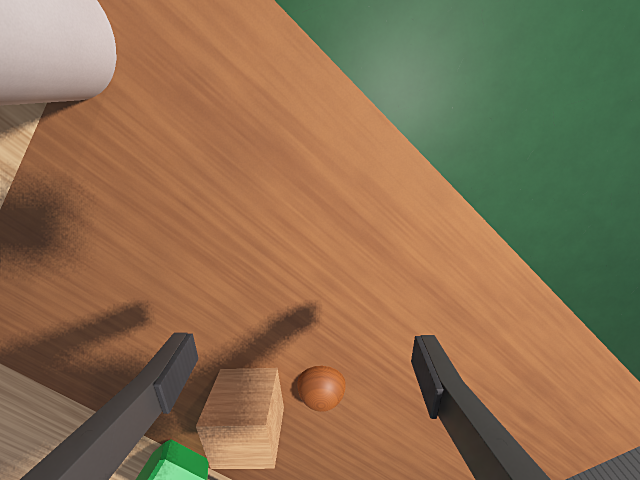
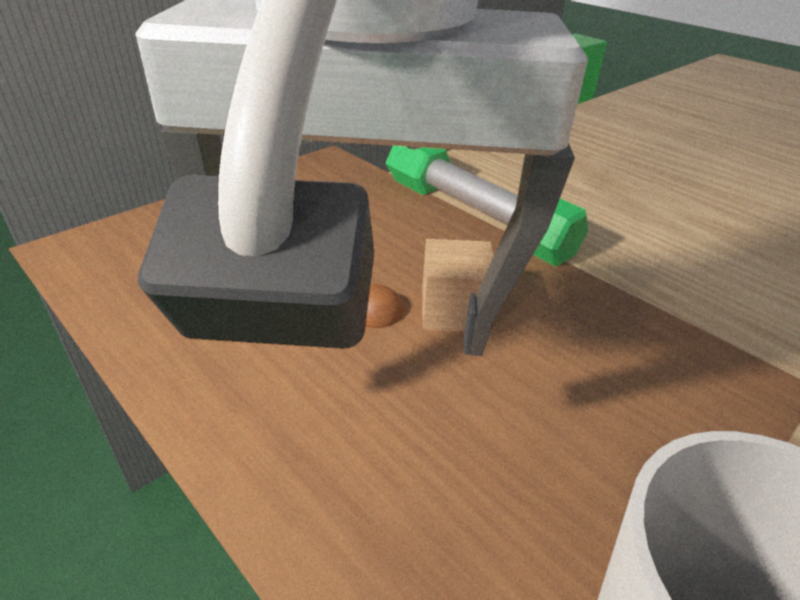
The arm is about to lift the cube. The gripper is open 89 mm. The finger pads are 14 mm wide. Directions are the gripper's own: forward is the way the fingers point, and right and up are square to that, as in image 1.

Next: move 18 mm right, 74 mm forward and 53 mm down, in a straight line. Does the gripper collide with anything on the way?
Yes

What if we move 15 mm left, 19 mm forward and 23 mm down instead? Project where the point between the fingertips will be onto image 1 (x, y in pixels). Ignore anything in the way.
(277, 354)

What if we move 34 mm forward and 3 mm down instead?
(308, 303)

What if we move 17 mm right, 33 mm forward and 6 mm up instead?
(341, 290)

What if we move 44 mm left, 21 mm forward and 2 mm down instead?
(216, 316)
